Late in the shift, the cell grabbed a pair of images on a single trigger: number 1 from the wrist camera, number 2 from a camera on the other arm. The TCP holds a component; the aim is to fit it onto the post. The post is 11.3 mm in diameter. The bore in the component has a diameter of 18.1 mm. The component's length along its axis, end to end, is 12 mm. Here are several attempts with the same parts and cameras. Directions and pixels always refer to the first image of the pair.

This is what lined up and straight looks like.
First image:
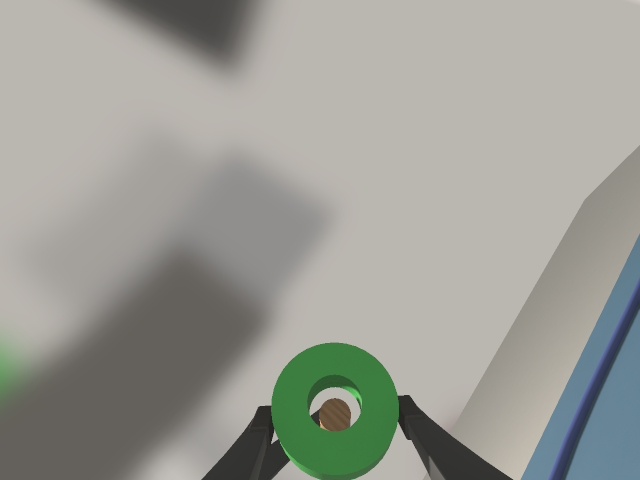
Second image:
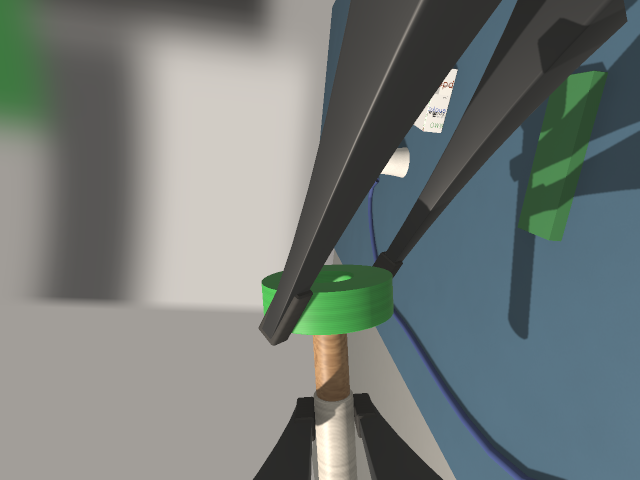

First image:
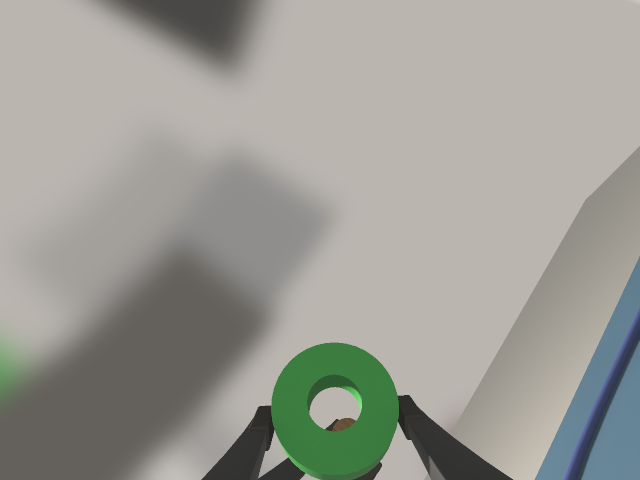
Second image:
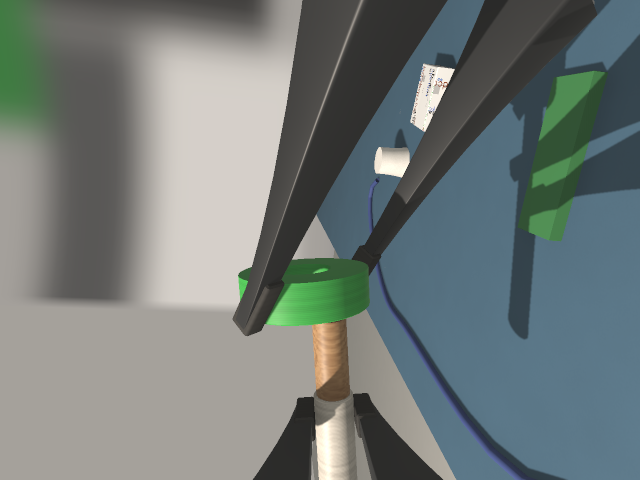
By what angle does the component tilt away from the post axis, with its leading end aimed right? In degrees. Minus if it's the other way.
0

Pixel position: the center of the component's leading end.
[334, 413]

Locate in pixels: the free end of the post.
[347, 434]

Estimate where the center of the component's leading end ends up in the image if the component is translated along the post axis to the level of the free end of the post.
[335, 416]

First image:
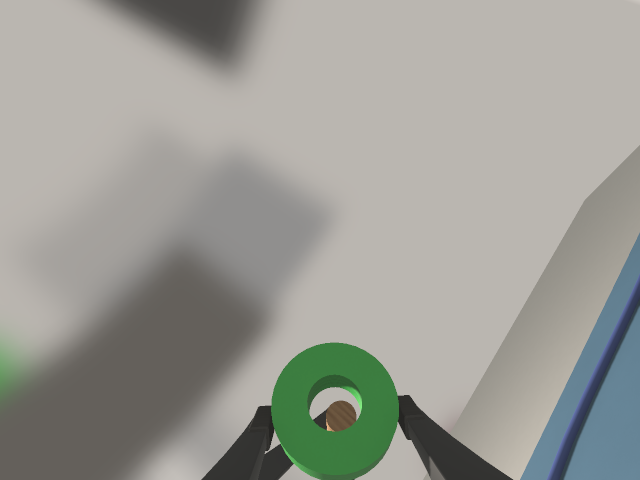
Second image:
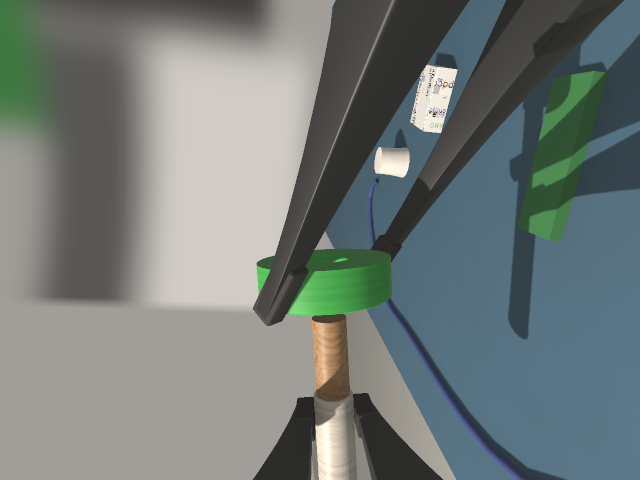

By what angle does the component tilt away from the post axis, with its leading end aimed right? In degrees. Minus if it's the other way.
0

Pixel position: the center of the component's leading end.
[334, 413]

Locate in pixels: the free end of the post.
[341, 416]

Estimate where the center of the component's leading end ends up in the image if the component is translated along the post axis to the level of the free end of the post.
[335, 419]
